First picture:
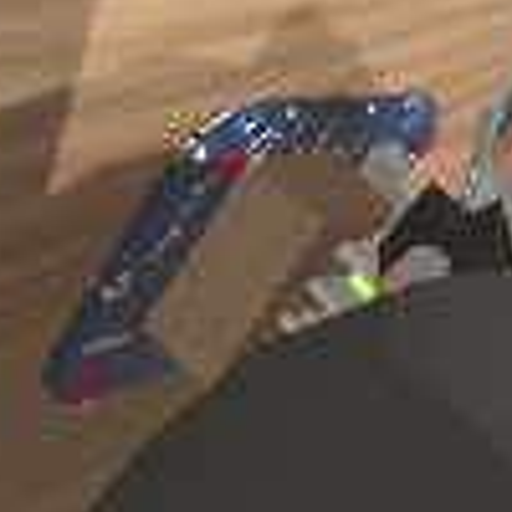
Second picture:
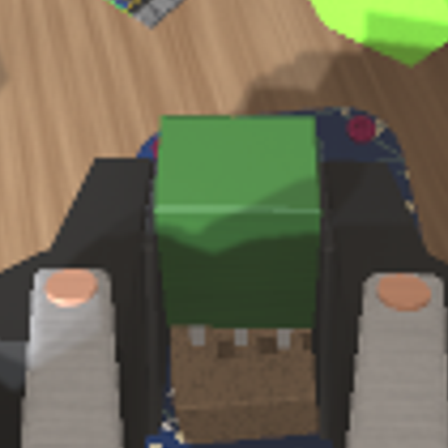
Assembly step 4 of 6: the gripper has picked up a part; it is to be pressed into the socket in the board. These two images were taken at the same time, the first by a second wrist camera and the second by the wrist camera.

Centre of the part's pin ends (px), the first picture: (323, 279)
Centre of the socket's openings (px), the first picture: (303, 297)
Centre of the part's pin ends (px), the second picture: (241, 319)
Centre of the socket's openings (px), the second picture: (265, 323)
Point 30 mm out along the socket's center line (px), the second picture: (250, 182)
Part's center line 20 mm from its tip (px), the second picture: (239, 229)
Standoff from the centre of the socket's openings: 0.5 mm
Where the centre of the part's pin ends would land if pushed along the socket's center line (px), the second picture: (241, 321)
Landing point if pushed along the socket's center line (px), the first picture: (320, 276)
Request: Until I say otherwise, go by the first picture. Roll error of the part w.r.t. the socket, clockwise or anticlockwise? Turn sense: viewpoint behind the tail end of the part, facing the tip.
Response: Clockwise
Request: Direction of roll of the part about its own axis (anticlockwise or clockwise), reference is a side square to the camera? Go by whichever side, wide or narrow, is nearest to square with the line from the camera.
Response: Anticlockwise
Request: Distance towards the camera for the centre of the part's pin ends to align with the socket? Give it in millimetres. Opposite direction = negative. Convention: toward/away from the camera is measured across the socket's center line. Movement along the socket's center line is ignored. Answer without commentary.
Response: -0.8
